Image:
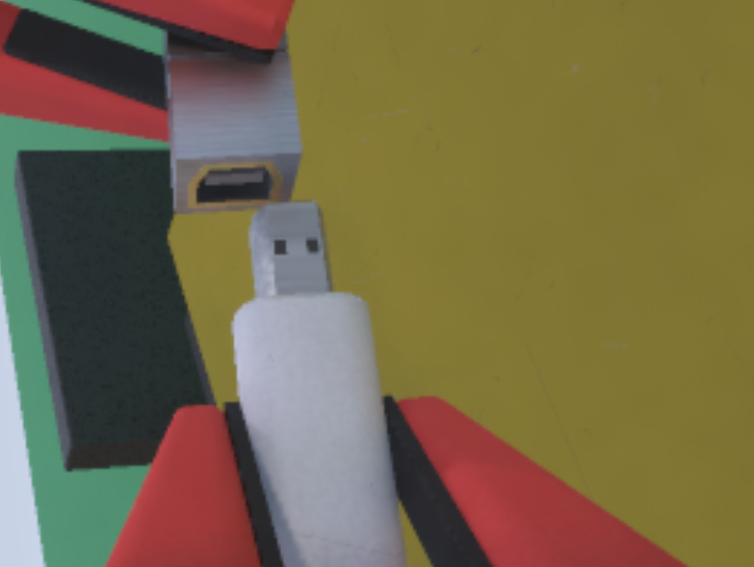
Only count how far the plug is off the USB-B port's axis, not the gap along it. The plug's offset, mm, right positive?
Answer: 5.4 mm
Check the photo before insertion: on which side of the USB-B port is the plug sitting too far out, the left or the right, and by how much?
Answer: The right, 5.4 mm
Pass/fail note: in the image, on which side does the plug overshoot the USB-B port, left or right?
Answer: Right
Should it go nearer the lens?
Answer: Yes
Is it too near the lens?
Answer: No
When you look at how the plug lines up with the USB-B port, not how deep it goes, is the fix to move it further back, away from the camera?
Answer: No
